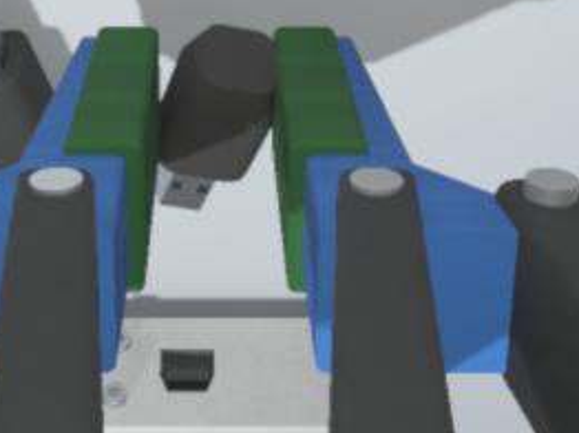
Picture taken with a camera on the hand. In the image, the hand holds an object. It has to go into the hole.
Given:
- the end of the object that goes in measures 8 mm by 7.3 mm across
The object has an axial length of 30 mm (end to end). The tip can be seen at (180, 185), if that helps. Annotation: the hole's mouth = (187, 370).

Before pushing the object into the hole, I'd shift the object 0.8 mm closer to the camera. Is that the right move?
Not yet. That move goes the wrong way. Tilt the object's tail end 14° left and 13° farther from the camera, pivoting on its tip. Move the object 0.8 mm farther from the camera. Then guide it straight in.

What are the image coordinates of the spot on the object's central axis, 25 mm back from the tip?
(229, 80)

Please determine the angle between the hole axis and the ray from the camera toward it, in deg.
35°

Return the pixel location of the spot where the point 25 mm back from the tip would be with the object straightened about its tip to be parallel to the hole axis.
(176, 43)

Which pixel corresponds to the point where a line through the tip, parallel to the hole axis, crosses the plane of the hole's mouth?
(185, 375)

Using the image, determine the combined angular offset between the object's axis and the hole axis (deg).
19°
